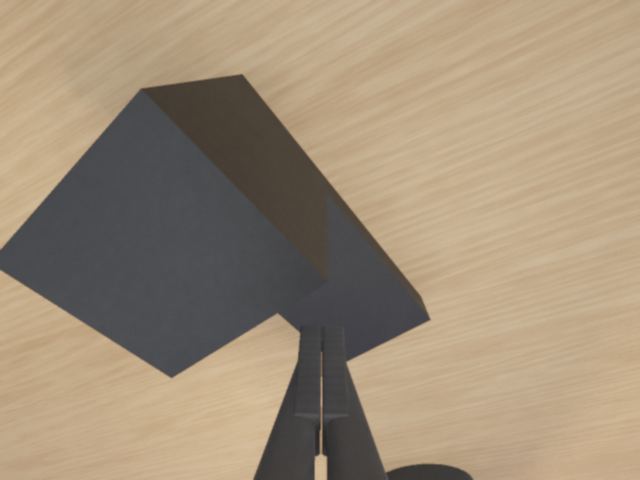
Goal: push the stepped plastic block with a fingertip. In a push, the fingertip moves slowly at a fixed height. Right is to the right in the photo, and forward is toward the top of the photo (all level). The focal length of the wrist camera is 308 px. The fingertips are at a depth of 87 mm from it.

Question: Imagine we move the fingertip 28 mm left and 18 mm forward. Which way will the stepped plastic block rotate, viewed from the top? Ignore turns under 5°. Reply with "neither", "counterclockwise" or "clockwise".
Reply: neither
